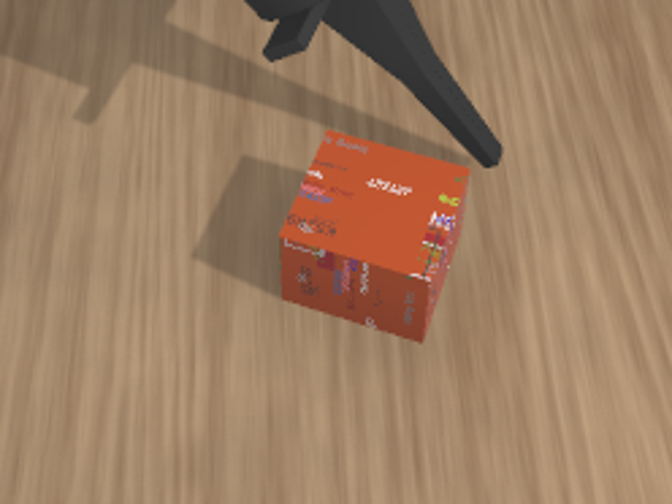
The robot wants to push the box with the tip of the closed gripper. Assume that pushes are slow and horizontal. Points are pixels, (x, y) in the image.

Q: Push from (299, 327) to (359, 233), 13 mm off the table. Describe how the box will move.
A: It slides, and turns clockwise by about 30° (seen from above).
